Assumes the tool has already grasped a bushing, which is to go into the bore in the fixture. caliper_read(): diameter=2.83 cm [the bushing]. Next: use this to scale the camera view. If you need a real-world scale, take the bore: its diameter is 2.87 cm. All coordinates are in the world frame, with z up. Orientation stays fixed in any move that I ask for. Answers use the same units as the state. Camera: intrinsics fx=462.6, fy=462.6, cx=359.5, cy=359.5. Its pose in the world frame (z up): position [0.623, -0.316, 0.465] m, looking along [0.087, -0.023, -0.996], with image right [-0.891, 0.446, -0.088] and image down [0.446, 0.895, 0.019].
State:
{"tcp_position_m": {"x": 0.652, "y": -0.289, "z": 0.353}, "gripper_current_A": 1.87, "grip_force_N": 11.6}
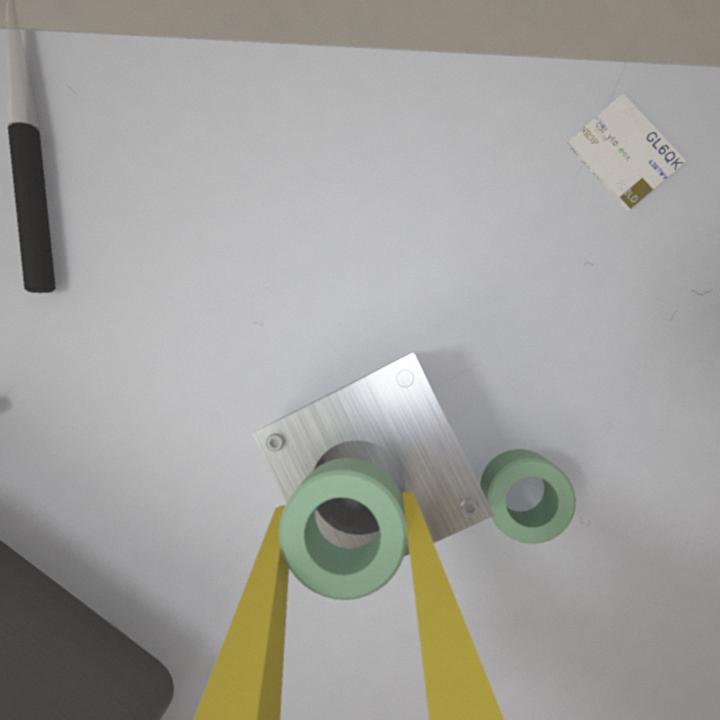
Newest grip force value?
11.6 N
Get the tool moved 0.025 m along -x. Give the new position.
{"x": 0.627, "y": -0.289, "z": 0.353}
